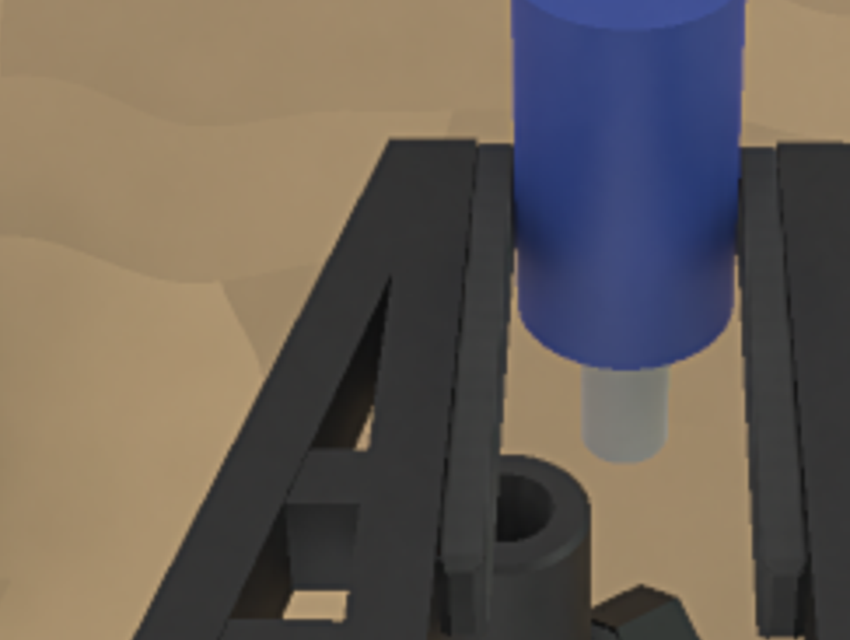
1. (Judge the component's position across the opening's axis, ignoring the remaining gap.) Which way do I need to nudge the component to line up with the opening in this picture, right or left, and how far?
Left, 6.6 mm
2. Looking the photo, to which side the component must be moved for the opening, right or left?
Left
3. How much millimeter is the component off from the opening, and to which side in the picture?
6.6 mm to the right
